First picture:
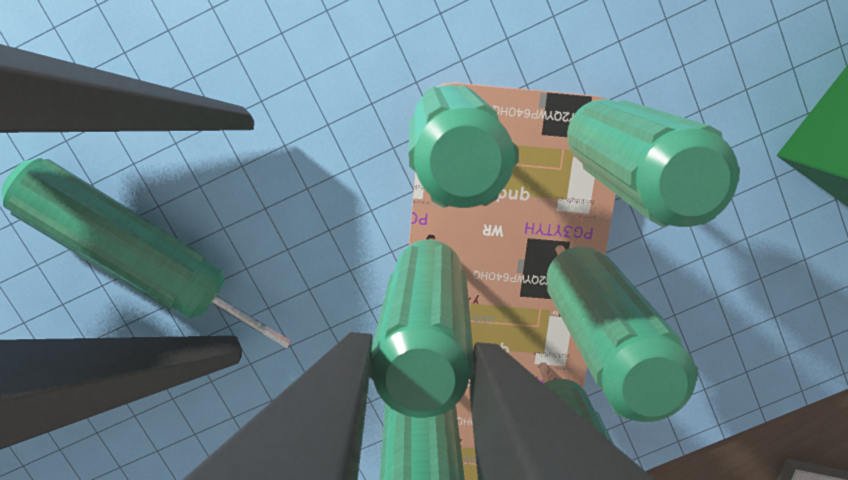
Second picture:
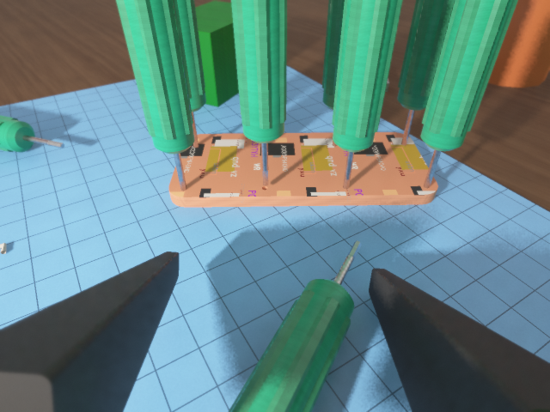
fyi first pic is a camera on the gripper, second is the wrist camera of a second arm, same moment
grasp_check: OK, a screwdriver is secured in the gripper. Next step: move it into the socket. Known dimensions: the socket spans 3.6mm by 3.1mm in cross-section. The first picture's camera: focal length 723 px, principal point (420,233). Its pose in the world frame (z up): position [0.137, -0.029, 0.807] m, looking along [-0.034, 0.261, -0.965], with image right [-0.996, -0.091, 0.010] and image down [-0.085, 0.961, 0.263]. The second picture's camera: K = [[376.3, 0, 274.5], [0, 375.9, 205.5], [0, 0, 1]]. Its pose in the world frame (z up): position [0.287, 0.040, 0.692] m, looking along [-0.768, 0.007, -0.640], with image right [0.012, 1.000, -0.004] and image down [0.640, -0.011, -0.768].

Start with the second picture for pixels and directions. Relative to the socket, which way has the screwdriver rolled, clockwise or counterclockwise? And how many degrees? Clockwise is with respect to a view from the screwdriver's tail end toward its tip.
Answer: 0 deg
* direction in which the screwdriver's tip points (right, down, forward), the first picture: [0.03, -0.25, 0.97]
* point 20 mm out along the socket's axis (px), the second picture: (264,156)
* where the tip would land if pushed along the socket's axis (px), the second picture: (265,188)
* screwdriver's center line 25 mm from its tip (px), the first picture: (429,263)
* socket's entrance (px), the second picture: (265,188)
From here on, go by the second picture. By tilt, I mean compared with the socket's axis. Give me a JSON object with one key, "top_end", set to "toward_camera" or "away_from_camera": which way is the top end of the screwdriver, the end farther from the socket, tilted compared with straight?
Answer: {"top_end": "toward_camera"}
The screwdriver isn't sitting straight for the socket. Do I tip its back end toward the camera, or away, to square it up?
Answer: Away
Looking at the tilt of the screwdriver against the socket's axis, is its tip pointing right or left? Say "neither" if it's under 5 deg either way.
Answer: neither
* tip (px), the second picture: (265,184)
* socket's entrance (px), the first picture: (431,239)
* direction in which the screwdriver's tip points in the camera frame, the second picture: [0.01, 0.74, 0.67]
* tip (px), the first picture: (431,242)
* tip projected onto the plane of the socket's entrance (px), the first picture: (430,240)
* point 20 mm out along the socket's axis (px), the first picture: (432,256)
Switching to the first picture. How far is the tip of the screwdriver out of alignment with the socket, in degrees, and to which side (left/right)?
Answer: 2 degrees, right
